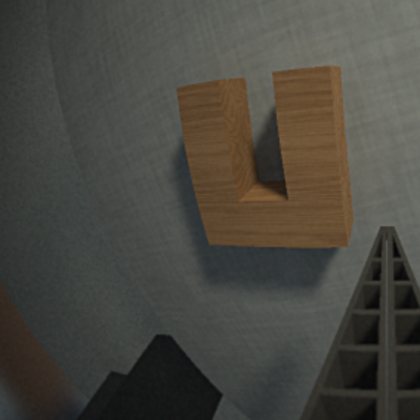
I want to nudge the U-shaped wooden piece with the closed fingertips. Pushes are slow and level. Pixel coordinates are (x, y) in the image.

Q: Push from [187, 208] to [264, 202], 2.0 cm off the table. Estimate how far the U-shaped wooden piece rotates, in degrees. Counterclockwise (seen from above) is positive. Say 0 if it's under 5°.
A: 14
